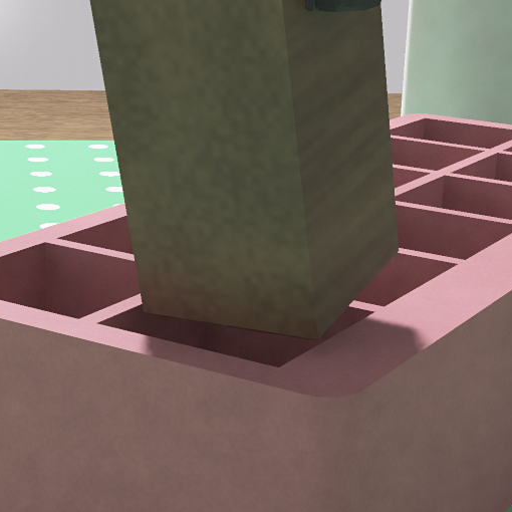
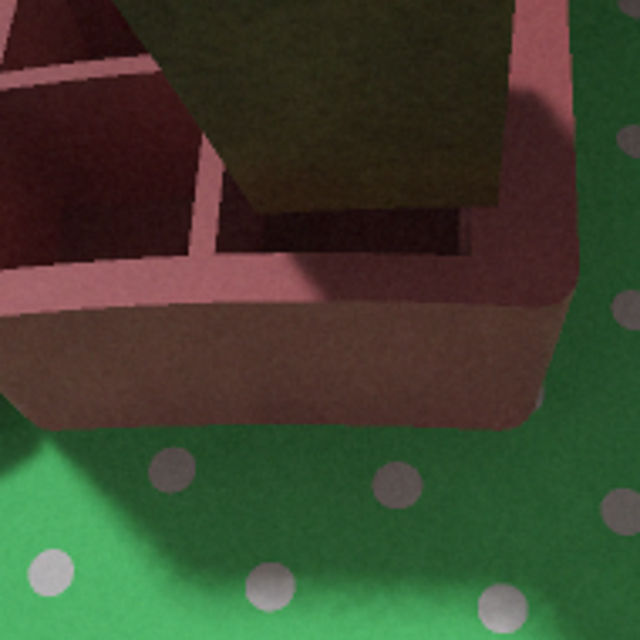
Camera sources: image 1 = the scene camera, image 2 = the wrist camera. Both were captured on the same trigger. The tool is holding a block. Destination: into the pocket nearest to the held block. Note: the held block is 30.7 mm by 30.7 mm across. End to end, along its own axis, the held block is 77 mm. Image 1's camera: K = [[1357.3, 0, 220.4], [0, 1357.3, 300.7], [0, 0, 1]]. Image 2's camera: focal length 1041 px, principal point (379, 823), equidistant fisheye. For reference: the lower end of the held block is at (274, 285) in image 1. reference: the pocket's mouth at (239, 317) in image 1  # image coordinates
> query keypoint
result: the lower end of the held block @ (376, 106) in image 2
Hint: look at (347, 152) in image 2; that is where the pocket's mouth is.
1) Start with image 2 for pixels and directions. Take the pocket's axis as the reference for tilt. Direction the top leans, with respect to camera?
Toward the camera.
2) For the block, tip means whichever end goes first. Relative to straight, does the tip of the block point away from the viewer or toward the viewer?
away
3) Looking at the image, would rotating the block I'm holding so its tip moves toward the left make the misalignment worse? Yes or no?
No
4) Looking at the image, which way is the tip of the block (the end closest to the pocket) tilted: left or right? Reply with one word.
right
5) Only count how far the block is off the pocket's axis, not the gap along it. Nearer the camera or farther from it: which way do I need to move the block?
Nearer the camera.
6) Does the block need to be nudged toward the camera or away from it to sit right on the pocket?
Toward it
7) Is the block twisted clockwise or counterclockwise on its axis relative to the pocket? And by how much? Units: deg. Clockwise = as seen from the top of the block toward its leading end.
counterclockwise, 1.7°
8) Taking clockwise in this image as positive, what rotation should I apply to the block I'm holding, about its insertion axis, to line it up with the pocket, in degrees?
+1.7°
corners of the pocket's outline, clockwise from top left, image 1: (96, 323), (206, 276), (375, 311), (278, 367)
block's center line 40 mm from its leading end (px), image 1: (245, 45)
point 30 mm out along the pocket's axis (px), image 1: (247, 133)
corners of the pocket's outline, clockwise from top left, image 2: (235, 66), (471, 66), (470, 256), (214, 255)
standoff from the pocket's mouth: 5.2 mm
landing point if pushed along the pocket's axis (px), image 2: (377, 128)
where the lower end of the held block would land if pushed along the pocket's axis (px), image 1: (272, 315)
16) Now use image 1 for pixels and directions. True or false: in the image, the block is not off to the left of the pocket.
True
